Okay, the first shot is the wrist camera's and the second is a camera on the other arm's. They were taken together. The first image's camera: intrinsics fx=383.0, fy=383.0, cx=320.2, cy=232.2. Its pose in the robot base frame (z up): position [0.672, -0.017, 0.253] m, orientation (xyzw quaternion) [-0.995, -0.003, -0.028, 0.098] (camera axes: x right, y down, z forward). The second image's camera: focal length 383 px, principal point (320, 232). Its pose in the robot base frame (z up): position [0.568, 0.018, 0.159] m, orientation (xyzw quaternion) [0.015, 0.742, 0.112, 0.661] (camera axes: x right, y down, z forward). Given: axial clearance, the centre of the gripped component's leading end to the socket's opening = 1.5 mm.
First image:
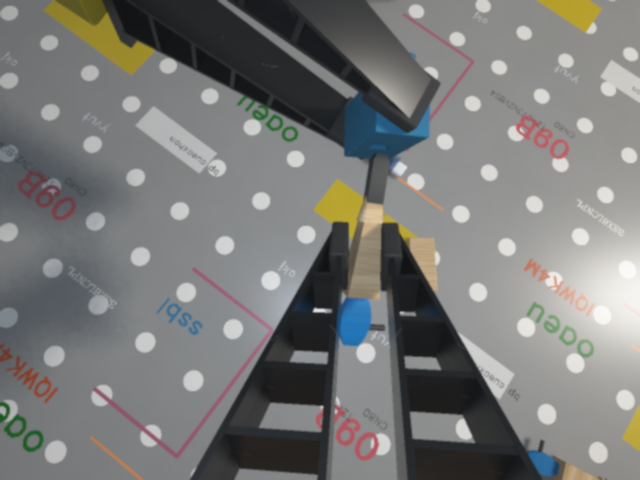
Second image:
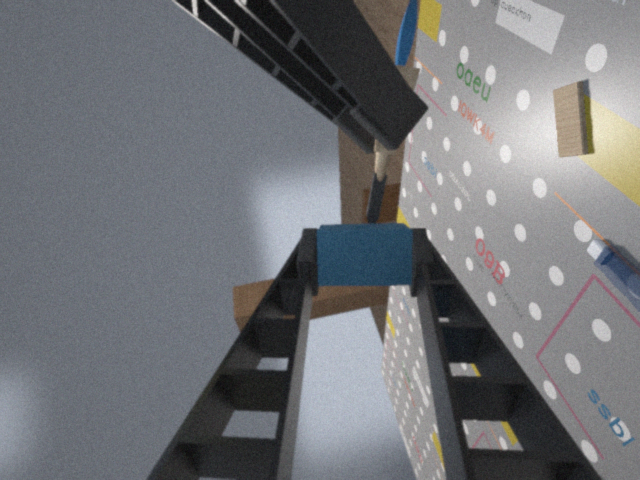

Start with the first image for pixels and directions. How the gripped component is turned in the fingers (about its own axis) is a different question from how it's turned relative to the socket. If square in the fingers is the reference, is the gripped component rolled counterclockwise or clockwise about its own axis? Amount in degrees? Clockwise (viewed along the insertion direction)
20° clockwise

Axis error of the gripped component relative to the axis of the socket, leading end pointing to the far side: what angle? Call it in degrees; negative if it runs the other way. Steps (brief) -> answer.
If it were straight, the gripped component would be seen about 75° from end-on
It's seen about 83° from end-on
Its tail end leans 83 - 75 = 8° to the far side, so its leading end points to the near side
So: -8

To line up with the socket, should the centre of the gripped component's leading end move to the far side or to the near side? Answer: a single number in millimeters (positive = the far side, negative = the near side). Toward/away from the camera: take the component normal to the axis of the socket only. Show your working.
The first image: leading end at (380, 154), socket at (379, 147)
The second image: leading end at (371, 222), socket at (362, 227)
Let g be the gap along the axis, d the offset away from the first image's camera, and s the offset to the right in the first image
s ≈ 0.4 mm
In the first image it looks 2.4 mm out along the axis: 0.96 g + 0.27 d = 2.4
In the second image it looks 3.1 mm across the axis (right is positive): 0.91 d - 0.42 s = 3.1
Solving: g = 1.5 mm, d = 3.6 mm
So: -3.6

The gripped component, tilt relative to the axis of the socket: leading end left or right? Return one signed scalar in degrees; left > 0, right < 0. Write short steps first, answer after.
Leading end at (380, 154)
50 mm back along its center line: (358, 290)
If it were straight, that would be at (378, 296)
The difference has a component of 19.9 px left
At about 2.81 px/mm, that's 19.9 / 2.81 = 7.1 mm
Its tail end leans asin(7.1 / 50) = 8° that way, so its leading end points right
So: -8

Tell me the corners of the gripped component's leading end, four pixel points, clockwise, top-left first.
(374, 153), (377, 153), (387, 155), (384, 155)

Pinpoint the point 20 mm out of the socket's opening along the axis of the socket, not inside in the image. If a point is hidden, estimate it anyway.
(378, 204)

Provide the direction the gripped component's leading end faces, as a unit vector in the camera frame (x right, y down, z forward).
[0.14, -0.98, -0.11]

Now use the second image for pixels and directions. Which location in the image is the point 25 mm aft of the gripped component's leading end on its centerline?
(384, 151)

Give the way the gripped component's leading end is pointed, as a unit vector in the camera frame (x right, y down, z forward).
[-0.15, 0.96, 0.23]

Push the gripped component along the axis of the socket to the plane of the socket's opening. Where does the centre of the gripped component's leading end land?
(371, 226)

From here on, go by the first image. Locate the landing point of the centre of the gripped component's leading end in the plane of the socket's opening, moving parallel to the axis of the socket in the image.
(380, 150)
